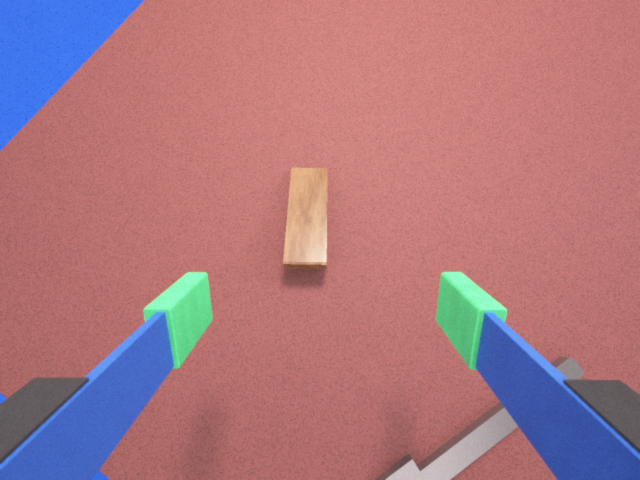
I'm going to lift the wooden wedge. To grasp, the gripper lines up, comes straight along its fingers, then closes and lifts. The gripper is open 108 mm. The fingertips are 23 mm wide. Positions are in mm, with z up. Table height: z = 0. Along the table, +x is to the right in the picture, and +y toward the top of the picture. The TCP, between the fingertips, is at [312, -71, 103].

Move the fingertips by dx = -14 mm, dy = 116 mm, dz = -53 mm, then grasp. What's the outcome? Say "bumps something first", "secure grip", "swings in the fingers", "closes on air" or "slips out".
closes on air

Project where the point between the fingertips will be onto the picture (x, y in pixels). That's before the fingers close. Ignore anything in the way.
[304, 144]
